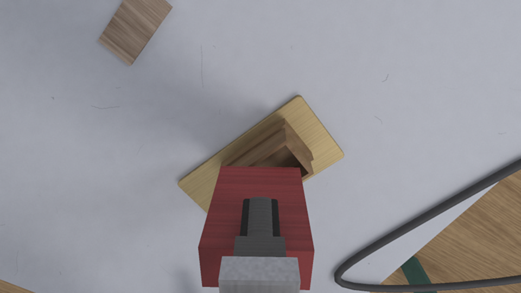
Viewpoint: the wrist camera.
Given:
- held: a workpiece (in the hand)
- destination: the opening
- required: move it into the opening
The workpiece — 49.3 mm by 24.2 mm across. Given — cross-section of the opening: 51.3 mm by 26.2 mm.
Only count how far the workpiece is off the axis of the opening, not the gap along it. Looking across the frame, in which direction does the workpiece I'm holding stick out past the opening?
To the left.
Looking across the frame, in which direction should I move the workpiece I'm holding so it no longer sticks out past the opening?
To the right.
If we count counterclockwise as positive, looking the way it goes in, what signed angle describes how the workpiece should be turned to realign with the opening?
38.6°
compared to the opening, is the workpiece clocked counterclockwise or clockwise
clockwise
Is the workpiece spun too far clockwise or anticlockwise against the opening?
clockwise
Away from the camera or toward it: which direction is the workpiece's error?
Toward the camera.
